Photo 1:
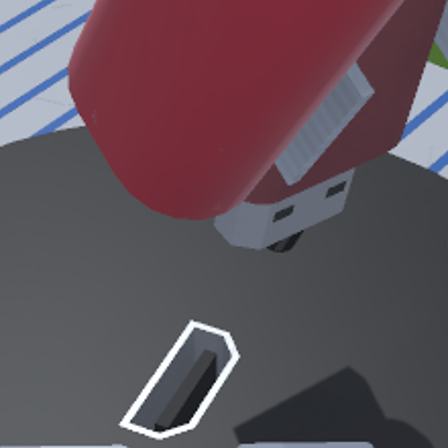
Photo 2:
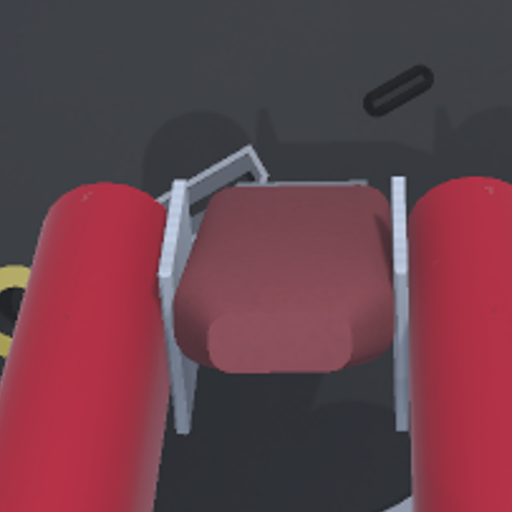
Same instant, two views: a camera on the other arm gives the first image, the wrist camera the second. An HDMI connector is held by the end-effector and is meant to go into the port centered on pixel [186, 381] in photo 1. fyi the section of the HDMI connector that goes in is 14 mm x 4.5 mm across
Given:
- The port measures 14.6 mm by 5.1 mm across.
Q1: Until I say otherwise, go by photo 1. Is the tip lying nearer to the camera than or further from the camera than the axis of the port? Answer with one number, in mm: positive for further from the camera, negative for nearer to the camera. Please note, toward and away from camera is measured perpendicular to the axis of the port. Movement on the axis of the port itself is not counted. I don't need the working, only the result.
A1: 8.2
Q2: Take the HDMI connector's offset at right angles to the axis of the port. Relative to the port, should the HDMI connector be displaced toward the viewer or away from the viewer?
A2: Toward the viewer
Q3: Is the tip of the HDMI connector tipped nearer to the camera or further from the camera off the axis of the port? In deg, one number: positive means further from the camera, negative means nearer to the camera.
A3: 9
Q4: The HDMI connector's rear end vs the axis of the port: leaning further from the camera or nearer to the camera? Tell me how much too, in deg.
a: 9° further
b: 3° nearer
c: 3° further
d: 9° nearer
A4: d
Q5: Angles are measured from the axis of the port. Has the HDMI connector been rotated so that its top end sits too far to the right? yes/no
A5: yes
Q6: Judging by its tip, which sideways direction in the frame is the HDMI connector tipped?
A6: Left
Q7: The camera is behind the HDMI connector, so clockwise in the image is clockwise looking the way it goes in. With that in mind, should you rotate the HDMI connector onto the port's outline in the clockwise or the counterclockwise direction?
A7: Rotate it in the counterclockwise direction.
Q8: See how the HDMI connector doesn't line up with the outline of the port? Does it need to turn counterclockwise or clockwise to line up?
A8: counterclockwise
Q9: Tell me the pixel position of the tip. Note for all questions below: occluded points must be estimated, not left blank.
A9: (286, 216)
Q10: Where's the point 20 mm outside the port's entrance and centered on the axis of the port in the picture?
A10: (187, 220)
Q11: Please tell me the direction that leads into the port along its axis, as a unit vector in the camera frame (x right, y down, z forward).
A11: [0.01, 0.76, 0.65]
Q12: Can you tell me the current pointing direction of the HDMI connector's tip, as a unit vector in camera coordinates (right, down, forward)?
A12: [-0.12, 0.64, 0.76]
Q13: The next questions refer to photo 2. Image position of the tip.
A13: (302, 201)
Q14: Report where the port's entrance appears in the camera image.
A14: (205, 202)
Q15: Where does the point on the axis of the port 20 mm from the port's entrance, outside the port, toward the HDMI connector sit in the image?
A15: (184, 214)
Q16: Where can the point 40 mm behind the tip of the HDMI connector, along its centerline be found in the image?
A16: (283, 322)
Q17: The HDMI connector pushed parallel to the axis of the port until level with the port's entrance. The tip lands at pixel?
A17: (309, 194)
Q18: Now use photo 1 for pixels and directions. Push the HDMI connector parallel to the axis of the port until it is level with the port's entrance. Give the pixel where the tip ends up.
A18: (280, 326)
